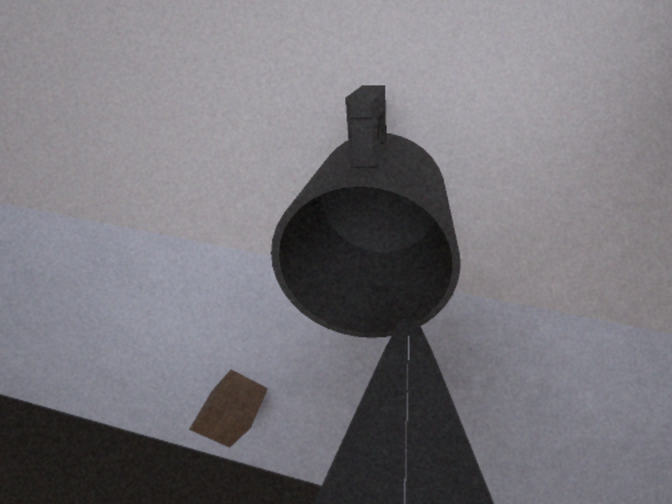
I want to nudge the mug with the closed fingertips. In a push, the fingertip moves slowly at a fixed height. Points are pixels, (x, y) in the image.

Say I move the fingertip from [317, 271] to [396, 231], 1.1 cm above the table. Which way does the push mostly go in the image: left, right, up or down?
right

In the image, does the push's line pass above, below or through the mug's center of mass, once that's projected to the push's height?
Below it

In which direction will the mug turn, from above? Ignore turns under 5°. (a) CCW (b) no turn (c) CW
a
